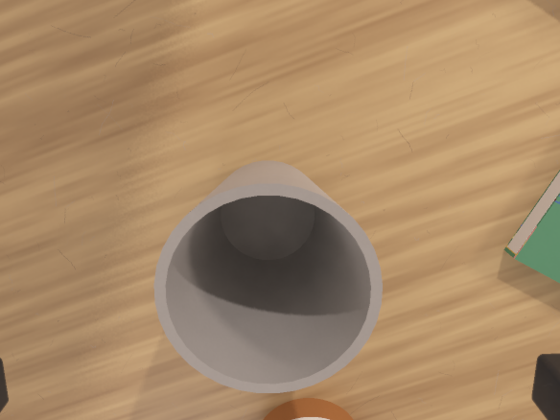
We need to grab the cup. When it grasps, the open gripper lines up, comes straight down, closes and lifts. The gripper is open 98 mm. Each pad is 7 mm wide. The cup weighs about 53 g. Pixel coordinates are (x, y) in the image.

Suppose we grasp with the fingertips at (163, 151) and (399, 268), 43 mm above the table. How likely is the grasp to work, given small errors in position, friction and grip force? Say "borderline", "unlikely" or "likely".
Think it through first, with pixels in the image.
Way in: clear.
The fingers overlap it by 42 mm from their tips.
Width at the pads: 63 mm
Once gripped, the pads press on it about 10° from head-on.
Weight: about 53 g
Center of mass: (267, 244), 15 mm horizontally from the middle of where it's gripped
The pads can hold that.
Answer: likely
